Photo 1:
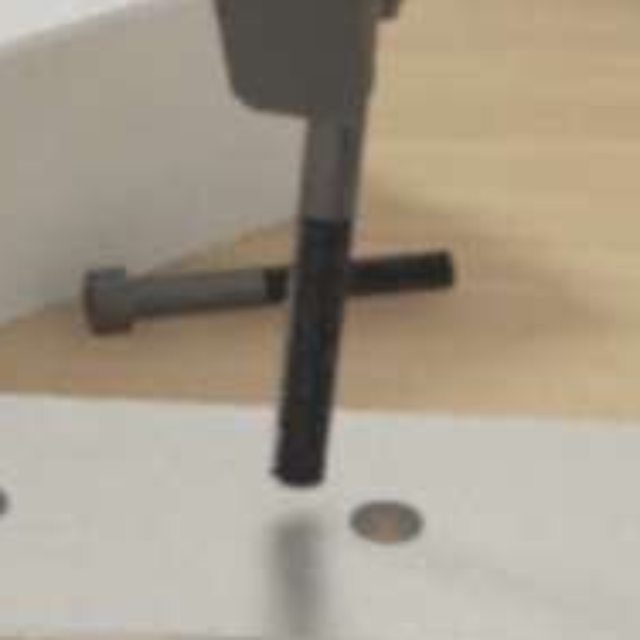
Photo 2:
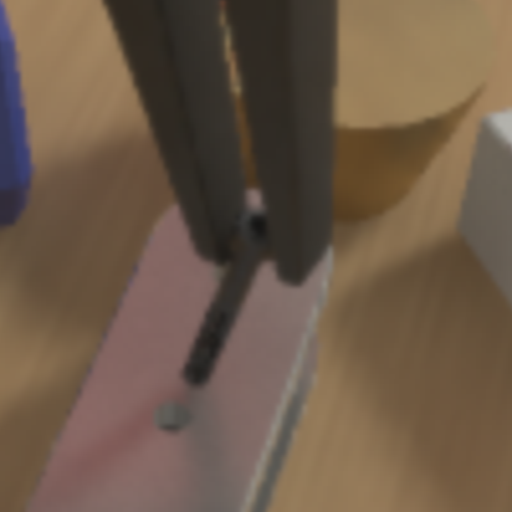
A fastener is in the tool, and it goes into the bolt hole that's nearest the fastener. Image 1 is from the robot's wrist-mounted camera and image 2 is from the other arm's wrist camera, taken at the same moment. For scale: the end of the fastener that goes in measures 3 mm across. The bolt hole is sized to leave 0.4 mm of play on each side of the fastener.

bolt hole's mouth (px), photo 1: (386, 522)
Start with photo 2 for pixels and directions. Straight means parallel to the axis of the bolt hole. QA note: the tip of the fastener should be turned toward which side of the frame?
Right
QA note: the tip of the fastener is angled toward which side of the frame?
Left
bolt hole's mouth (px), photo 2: (172, 417)
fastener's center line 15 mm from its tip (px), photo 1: (329, 186)
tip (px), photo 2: (195, 375)
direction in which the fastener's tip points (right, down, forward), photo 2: [-0.16, 0.37, 0.91]
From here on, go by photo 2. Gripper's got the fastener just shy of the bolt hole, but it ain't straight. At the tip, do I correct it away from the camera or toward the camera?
Toward
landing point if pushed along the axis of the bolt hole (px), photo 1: (295, 506)
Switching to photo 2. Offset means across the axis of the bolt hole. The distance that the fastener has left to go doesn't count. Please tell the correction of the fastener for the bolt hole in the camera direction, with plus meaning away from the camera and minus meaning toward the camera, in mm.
-4.2 mm
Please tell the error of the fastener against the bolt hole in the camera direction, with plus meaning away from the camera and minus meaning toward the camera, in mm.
+4.2 mm
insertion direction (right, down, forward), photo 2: [0.02, 0.50, 0.87]
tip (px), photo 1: (296, 479)
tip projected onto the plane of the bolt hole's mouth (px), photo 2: (194, 385)
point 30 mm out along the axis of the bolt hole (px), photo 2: (180, 205)
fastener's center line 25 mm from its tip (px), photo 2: (258, 232)
